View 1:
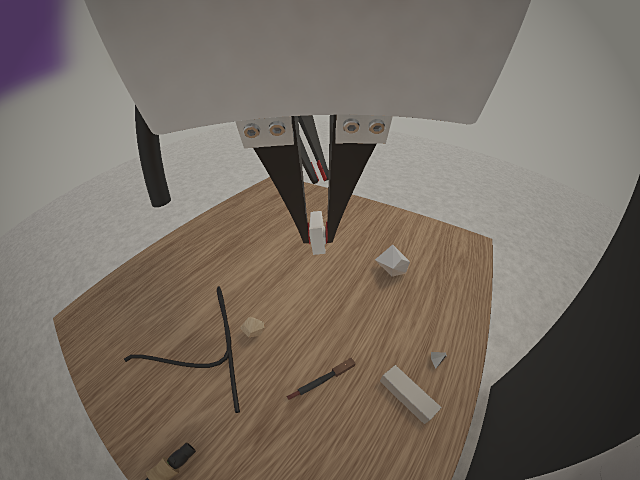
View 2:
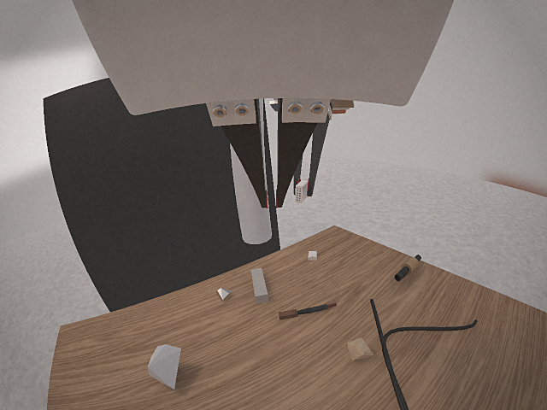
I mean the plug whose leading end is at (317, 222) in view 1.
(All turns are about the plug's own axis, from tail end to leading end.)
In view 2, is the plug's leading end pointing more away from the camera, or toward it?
toward
